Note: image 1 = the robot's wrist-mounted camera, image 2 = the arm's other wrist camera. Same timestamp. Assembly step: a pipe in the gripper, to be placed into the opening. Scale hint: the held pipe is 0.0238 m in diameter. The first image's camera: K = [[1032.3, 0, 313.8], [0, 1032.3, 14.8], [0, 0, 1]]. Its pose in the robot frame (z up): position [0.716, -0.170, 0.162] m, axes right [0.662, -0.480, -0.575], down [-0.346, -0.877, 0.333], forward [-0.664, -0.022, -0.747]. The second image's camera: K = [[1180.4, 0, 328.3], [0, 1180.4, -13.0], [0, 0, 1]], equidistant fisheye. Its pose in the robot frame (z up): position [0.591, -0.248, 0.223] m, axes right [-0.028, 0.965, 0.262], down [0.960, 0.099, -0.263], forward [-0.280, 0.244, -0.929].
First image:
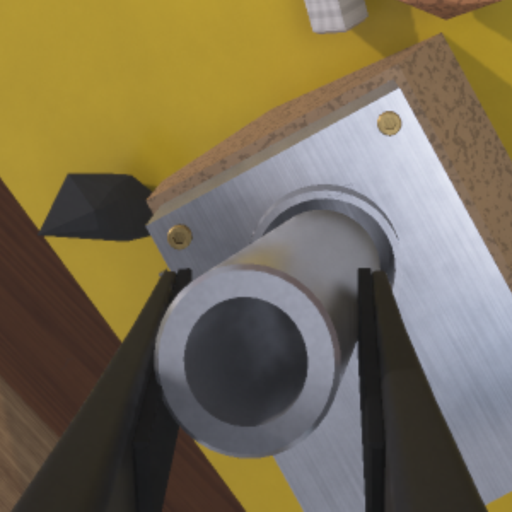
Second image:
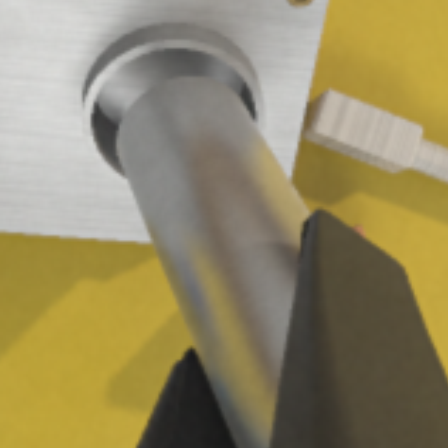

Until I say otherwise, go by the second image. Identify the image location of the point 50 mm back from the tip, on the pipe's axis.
[273, 315]
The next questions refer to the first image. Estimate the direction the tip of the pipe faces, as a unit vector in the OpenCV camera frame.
[0.12, 0.10, 0.99]
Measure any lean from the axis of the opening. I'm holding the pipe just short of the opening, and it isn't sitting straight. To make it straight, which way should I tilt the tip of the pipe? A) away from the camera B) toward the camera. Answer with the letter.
B
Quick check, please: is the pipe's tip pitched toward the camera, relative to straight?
No
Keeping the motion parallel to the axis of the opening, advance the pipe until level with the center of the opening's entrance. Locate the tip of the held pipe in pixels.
[321, 262]
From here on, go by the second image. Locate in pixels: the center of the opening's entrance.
[174, 121]
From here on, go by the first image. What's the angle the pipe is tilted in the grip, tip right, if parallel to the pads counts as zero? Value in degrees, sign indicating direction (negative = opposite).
6
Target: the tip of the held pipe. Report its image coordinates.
[321, 268]
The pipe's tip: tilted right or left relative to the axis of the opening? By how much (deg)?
right, 6°
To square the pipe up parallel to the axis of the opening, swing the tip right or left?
left
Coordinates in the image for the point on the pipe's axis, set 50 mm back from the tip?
[284, 314]
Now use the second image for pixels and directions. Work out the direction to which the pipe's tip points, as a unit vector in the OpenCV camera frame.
[-0.35, -0.40, 0.85]
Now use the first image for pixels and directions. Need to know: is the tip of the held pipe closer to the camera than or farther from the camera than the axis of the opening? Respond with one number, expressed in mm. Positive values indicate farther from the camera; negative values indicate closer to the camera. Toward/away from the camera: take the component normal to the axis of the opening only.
-1.3
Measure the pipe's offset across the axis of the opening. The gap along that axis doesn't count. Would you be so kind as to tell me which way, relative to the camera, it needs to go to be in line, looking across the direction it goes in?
Away from the camera
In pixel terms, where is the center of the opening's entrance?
[324, 268]
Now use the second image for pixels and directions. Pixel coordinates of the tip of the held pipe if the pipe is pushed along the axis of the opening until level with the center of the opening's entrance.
[181, 122]
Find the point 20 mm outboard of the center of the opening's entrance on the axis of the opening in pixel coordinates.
[182, 185]
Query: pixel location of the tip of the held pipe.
[183, 136]
